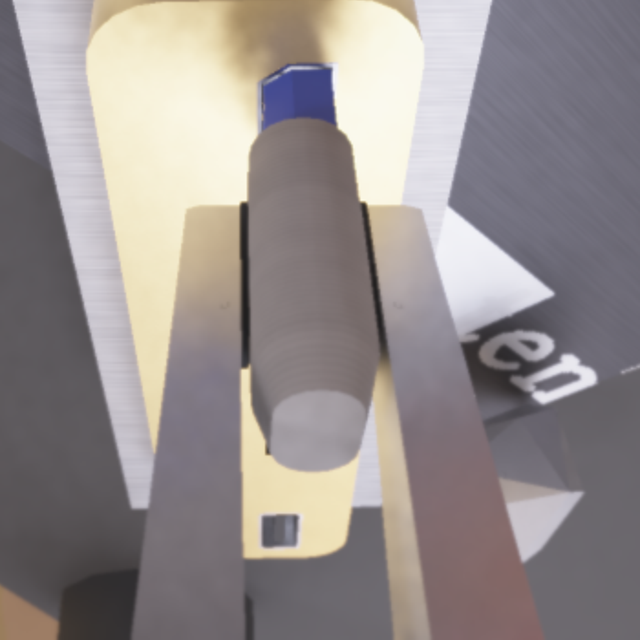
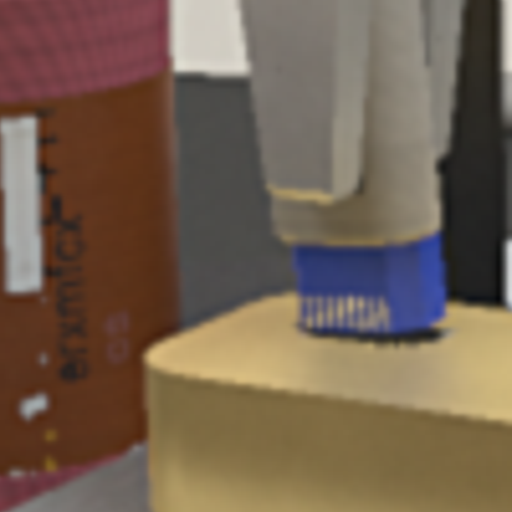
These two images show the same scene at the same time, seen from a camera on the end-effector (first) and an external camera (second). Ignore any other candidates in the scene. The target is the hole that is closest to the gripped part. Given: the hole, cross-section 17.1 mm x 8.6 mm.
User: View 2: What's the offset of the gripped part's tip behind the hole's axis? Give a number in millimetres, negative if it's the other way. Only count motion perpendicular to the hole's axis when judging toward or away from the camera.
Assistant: -0.1
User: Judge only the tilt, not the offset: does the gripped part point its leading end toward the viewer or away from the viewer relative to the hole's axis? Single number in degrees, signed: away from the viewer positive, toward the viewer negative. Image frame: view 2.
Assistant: -2
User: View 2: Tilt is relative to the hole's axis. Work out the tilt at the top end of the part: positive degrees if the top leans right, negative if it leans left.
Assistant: -4°
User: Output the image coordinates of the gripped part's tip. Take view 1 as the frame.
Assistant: x=294, y=121
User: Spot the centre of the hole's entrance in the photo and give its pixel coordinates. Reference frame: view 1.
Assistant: x=295, y=117
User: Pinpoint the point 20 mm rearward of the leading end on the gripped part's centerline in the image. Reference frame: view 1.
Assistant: x=303, y=239
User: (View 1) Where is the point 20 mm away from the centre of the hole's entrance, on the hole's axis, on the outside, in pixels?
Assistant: x=303, y=244
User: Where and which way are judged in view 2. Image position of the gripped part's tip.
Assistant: x=366, y=324
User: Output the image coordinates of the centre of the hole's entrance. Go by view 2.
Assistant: x=368, y=331
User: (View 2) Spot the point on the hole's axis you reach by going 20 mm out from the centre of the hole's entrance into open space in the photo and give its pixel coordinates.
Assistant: x=364, y=159
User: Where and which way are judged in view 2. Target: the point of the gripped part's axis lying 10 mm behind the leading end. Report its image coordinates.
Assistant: x=357, y=238
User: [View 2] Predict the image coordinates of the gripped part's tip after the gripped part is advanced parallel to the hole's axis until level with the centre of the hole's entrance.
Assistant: x=366, y=331
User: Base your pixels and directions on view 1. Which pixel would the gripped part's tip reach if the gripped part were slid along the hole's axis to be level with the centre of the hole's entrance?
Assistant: x=294, y=116
